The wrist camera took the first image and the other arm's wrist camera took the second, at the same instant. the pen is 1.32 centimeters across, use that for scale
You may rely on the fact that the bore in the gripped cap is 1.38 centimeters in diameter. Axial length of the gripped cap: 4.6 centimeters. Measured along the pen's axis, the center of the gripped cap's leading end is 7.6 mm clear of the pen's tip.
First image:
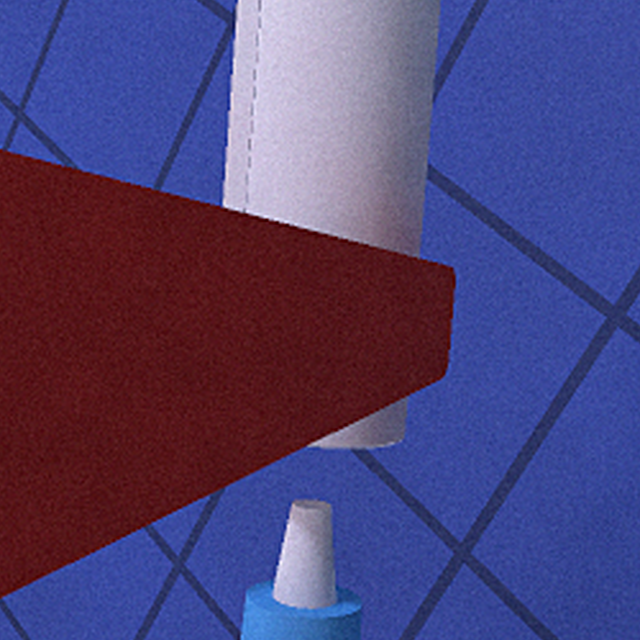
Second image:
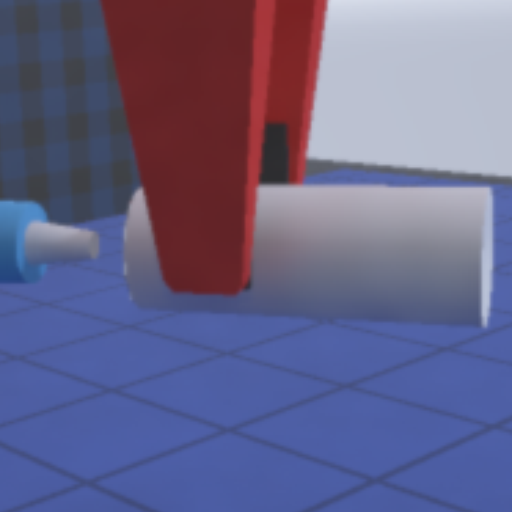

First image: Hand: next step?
It's lined up and straight, so guide it straight on.
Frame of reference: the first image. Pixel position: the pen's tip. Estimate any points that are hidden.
[311, 504]
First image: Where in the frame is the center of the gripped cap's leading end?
[317, 430]
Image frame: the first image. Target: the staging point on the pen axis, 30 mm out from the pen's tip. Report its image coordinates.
[334, 208]
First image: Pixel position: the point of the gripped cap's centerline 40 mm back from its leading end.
[348, 30]
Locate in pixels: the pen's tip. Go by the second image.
[94, 245]
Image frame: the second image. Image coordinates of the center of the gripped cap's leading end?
[144, 246]
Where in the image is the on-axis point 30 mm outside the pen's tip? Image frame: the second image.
[301, 251]
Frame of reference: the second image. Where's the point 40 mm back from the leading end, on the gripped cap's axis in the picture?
[437, 256]
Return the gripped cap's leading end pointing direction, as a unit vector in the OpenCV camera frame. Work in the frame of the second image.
[-0.92, -0.03, 0.38]
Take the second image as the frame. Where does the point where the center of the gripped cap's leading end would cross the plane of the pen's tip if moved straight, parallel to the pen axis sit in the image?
[94, 245]
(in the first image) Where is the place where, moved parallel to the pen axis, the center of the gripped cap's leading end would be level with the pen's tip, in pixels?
[311, 504]
